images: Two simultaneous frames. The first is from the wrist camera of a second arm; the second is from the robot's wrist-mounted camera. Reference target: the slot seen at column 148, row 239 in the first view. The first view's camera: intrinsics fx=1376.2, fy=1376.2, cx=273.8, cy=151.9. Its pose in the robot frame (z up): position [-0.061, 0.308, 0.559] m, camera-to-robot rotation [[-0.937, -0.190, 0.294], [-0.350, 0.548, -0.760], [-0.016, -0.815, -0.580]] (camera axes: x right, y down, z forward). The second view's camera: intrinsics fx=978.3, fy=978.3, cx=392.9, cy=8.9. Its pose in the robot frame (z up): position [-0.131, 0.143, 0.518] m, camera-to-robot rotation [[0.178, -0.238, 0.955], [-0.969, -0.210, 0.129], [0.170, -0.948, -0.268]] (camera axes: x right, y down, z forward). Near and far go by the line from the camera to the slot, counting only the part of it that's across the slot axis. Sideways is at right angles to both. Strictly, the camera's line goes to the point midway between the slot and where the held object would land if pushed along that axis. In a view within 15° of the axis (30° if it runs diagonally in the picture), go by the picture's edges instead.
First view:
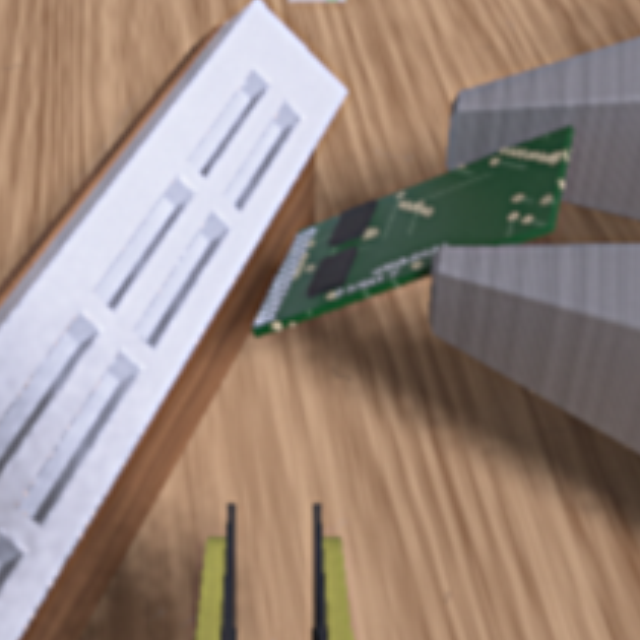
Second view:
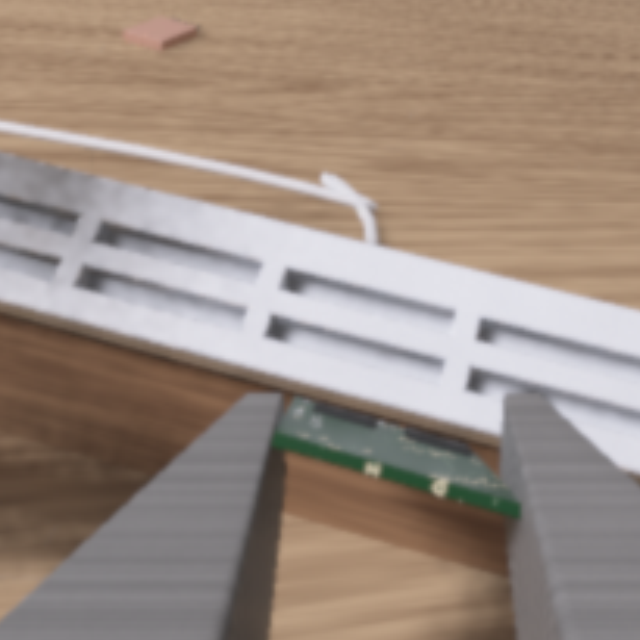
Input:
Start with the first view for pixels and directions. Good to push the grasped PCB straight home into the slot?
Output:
No. Swing the grasped PCB's rear end 10.5° up in the image and 9.9° toward the camera, pivoting on its tip. Shift the grasped PCB 17 mm up in the image and 13 mm toward the camera. Then guide it straight in.

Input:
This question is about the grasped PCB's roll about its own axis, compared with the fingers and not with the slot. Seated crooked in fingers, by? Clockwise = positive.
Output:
+15.4°

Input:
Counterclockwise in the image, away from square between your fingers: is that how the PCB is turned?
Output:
No
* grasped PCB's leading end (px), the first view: [278, 282]
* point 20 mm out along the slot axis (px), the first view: [226, 181]
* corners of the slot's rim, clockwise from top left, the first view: [179, 175], [196, 192], [114, 310], [95, 291]
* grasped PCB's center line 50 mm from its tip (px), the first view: [559, 175]
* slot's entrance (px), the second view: [367, 299]
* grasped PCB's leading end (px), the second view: [380, 426]
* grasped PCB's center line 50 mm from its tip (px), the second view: [398, 474]
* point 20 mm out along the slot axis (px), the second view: [364, 265]
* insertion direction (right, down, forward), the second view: [0.00, 0.52, 0.85]
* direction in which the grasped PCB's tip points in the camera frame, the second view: [-0.05, 0.30, 0.95]
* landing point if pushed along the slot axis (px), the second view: [380, 432]
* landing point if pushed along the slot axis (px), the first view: [255, 296]

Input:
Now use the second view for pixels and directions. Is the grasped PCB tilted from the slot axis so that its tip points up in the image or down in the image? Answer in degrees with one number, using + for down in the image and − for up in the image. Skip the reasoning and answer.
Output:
-14.0

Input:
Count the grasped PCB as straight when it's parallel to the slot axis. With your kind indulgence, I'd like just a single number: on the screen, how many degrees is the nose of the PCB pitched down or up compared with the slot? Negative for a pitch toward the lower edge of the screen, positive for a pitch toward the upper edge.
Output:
+14.0°

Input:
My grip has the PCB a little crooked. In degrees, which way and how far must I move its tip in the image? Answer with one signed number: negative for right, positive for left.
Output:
-3.0°

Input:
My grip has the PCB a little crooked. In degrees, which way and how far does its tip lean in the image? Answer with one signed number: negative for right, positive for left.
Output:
3.0°
